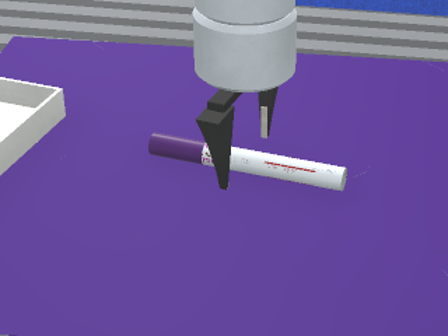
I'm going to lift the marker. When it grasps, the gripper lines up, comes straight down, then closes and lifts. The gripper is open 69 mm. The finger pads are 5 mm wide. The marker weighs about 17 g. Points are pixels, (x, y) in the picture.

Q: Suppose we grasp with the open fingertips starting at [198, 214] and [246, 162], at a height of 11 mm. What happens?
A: A finger hits the marker on the way in.
